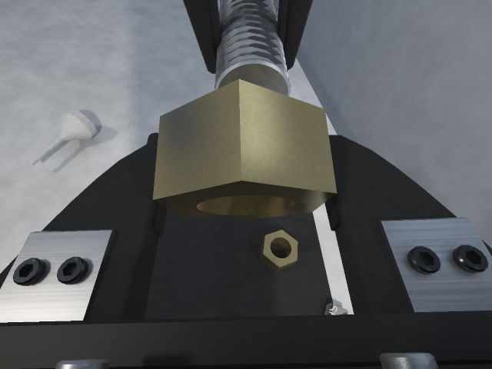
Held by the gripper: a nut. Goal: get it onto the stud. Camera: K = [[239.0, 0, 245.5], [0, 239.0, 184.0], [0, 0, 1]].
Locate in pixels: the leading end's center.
(243, 134)

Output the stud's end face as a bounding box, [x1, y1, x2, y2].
[217, 63, 288, 122]

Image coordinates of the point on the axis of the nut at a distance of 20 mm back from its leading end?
(245, 205)

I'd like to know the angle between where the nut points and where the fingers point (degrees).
18°

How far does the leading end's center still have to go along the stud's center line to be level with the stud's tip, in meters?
0.0153 m

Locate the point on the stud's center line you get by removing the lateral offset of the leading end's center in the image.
(254, 133)

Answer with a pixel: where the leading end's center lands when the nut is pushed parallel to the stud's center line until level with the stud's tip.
(242, 97)

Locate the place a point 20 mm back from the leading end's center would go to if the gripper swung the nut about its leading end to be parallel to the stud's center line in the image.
(245, 199)

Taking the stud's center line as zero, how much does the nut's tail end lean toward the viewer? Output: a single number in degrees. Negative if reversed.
-14

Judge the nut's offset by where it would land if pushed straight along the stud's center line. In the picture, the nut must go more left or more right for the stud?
More right

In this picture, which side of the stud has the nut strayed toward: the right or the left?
It has strayed toward the left.
